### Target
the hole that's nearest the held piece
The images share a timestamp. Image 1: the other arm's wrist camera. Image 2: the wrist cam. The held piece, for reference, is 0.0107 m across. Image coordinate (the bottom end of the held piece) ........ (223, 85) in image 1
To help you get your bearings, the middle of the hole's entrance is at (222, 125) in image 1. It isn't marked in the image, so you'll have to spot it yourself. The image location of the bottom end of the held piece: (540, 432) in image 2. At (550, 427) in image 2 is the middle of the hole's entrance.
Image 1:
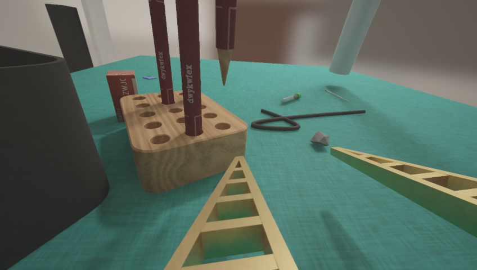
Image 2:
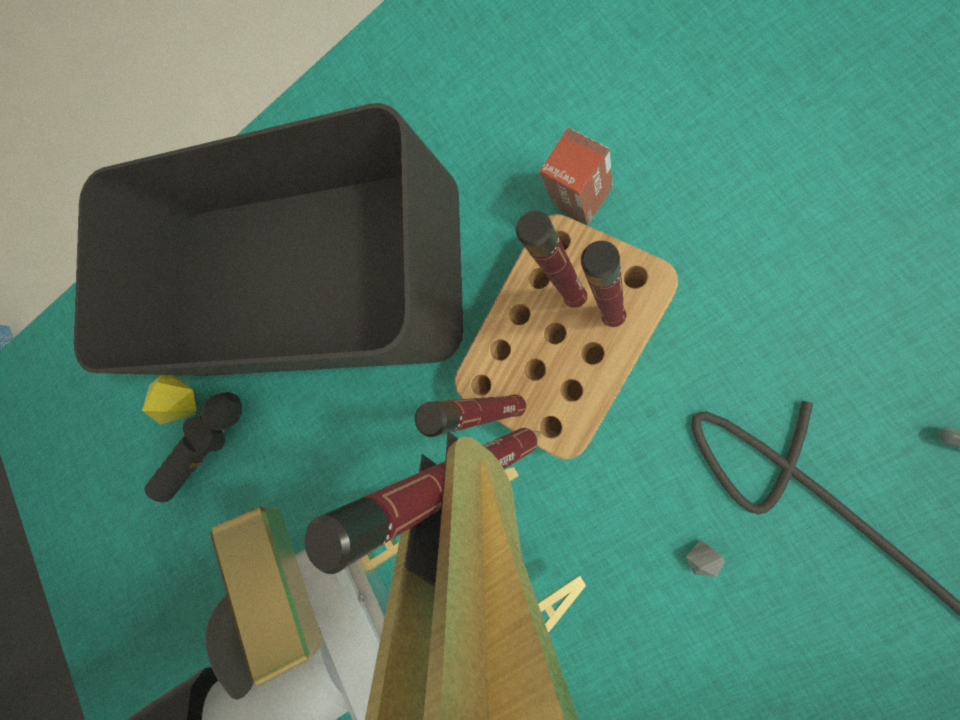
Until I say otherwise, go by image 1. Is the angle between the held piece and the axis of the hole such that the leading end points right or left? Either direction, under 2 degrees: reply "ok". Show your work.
Leading end at (223, 85)
30 mm back along its center line: (225, 33)
If it were straight, that would be at (225, 32)
The difference has a component of 0.2 px left
At about 1.79 px/mm, that's 0.2 / 1.79 = 0.1 mm
Its rear end leans asin(0.1 / 30) = 0° that way
=> ok
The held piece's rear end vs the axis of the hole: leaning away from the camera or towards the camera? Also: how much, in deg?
Towards, 7 degrees
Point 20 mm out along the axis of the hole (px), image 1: (223, 99)
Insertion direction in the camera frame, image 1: [-0.07, 0.88, 0.47]
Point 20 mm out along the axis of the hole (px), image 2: (543, 430)
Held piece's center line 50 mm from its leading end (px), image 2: (500, 453)
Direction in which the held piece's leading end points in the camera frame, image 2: [0.40, 0.01, 0.92]
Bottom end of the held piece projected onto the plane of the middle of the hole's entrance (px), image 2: (550, 427)
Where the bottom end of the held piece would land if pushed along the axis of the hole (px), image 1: (222, 125)
